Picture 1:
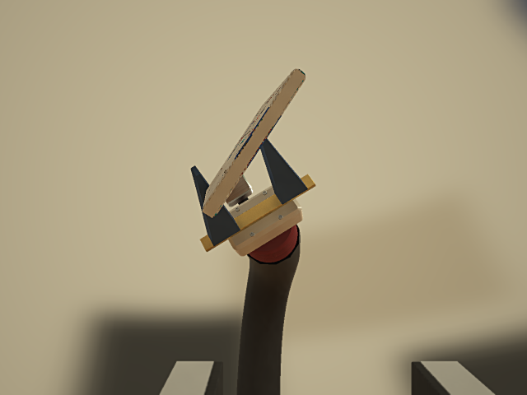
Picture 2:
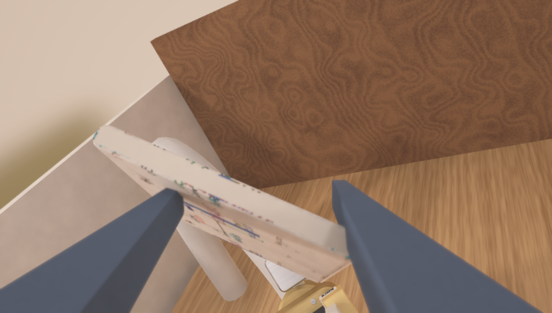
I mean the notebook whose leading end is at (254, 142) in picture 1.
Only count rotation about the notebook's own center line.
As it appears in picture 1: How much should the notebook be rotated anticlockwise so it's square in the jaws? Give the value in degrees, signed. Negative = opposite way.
-26
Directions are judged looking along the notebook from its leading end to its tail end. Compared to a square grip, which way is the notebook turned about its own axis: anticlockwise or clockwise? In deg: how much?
Anticlockwise, 26 degrees
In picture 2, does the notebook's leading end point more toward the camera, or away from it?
Away
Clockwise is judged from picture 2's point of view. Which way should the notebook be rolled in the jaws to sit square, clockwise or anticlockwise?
Anticlockwise
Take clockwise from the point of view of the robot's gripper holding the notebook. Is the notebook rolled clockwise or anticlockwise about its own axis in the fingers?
Clockwise
